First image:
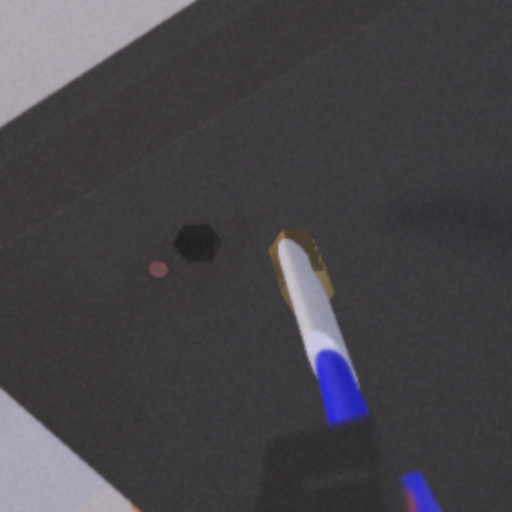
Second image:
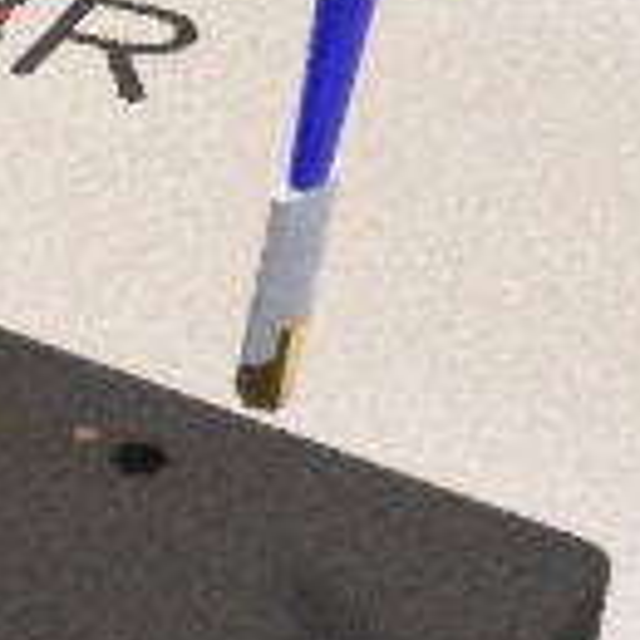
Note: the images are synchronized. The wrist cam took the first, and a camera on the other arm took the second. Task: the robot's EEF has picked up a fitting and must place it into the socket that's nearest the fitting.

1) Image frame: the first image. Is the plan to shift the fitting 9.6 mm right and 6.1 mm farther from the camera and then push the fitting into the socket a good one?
Not yet. That move goes the wrong way. Tilt the fitting's back end 6 deg left and 4 deg farther from the camera, pivoting on its leading end. Turn it 7 deg counterclockwise, as seen from its back end. Shift the fitting 9.6 mm left and 6.1 mm farther from the camera. Then slide it straight in.
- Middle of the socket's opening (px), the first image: [198, 244]
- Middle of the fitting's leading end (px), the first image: [293, 248]
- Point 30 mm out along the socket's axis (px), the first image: [187, 429]
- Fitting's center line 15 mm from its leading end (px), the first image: [320, 330]
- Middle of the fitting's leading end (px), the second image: [262, 395]
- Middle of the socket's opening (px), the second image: [138, 457]
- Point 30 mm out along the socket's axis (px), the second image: [152, 142]
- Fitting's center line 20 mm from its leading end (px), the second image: [306, 188]
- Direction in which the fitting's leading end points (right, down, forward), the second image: [-0.15, 0.70, 0.70]
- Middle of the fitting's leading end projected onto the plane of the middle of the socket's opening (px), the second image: [254, 502]
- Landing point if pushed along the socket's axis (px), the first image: [289, 195]

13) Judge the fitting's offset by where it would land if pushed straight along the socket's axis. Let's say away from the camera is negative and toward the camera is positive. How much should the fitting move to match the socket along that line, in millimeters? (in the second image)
-5.5 mm

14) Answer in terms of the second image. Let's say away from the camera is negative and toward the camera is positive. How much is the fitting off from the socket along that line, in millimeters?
+5.5 mm
